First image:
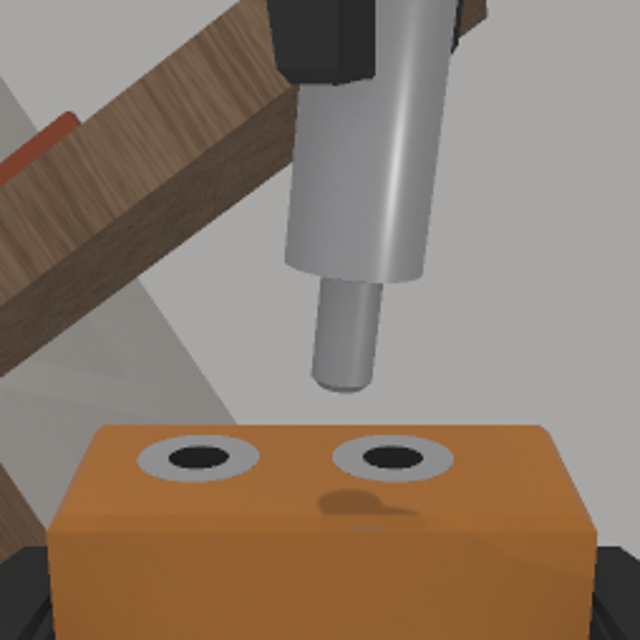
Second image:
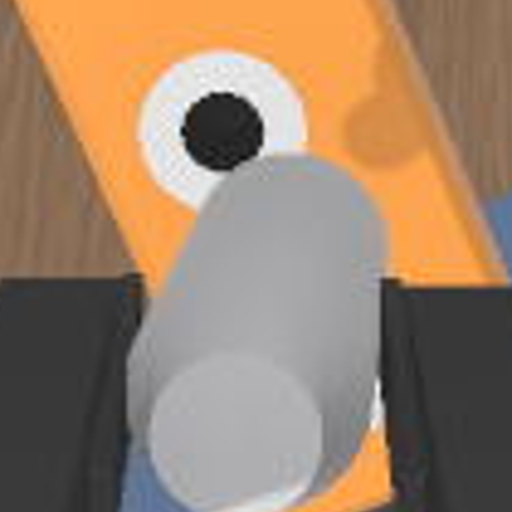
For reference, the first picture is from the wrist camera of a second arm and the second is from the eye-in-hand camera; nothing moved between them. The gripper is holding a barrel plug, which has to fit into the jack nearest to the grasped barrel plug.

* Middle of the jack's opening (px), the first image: (392, 457)
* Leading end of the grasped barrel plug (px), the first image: (340, 386)
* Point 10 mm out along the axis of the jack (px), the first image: (395, 357)
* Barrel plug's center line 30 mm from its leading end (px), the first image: (378, 39)
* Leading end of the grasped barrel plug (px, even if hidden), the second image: (300, 212)
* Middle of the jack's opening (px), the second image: (222, 132)
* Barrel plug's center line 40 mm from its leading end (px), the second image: (251, 384)
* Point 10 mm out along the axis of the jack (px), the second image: (218, 171)
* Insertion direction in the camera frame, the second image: [-0.01, -0.19, 0.98]
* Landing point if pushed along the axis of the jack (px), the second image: (300, 177)
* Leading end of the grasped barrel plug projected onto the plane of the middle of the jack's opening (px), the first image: (340, 473)

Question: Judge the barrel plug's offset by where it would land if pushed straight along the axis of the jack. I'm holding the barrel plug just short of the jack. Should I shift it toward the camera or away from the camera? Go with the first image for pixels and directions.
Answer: I should shift it away from the camera.

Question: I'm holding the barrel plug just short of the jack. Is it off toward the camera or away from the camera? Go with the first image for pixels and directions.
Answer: It's off toward the camera.

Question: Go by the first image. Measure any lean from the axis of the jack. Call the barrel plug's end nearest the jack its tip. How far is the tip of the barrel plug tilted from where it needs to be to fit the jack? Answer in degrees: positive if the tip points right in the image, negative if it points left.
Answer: -5.6°
